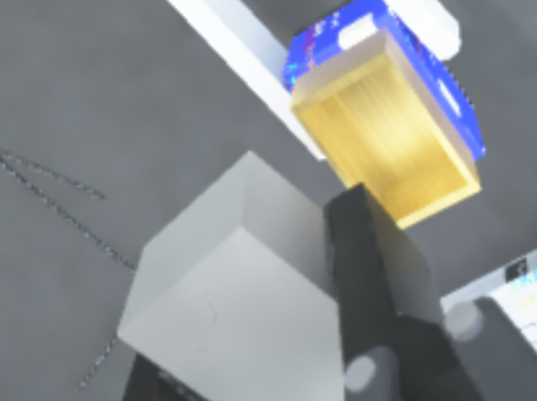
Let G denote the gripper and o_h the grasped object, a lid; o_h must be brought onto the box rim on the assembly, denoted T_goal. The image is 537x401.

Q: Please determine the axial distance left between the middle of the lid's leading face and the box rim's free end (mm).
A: 30 mm
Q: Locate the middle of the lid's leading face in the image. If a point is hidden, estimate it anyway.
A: (280, 265)
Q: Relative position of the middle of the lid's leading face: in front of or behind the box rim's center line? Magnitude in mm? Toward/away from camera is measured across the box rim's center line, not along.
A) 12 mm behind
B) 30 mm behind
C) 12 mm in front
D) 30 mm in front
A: A
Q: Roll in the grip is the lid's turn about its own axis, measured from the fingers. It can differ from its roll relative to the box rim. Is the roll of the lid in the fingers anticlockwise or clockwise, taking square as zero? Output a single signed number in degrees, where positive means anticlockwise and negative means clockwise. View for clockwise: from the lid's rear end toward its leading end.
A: 8.9
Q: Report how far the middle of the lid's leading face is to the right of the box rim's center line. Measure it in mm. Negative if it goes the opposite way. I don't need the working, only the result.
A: -20
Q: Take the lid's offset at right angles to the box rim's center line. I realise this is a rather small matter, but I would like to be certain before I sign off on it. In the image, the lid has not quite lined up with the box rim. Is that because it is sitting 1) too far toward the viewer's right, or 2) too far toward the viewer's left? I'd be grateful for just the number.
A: 2
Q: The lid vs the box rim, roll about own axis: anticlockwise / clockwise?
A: anticlockwise
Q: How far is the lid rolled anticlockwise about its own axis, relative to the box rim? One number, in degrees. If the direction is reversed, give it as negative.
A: 10.7
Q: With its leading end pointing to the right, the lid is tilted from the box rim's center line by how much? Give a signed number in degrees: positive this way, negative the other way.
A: -5.9
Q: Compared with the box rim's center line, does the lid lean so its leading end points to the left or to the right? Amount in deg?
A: left, 5.9°
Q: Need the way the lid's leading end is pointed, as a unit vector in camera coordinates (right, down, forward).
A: [0.00, -0.35, 0.94]
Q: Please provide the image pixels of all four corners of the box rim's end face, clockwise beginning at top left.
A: (288, 108), (385, 51), (481, 189), (384, 237)
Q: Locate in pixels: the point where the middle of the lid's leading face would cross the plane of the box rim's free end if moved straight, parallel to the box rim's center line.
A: (296, 183)
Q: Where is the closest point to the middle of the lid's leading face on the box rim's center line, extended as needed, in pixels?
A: (387, 228)
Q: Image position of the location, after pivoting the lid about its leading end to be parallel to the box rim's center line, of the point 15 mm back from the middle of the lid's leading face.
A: (270, 319)
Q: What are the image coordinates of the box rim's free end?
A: (385, 149)
